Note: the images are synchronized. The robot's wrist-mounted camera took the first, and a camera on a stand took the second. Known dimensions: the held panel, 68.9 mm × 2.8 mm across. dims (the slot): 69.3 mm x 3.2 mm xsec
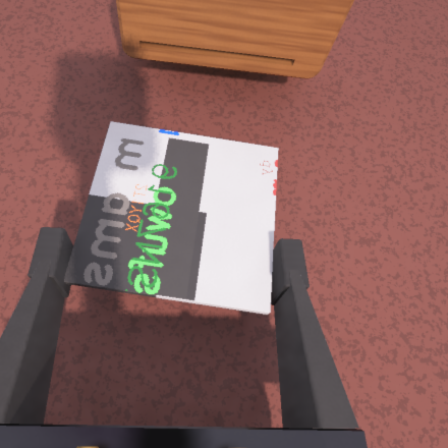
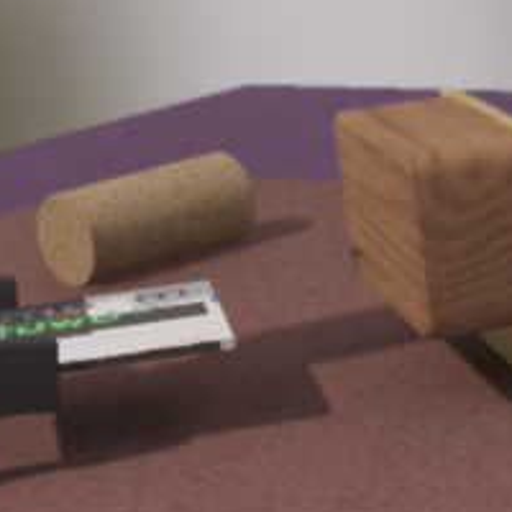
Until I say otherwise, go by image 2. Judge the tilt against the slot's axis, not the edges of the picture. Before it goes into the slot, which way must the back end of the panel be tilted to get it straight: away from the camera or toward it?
The back end must be tilted 3.2° toward the camera.

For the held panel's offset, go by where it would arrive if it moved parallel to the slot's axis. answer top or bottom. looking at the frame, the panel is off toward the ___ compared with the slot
bottom

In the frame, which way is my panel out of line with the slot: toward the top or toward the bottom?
bottom

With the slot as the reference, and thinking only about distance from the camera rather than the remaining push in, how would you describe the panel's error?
Further from the camera than the target

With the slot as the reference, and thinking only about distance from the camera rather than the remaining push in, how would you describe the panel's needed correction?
Closer to the camera

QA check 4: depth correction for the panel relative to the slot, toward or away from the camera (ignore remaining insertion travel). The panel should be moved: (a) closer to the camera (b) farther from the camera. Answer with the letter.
a
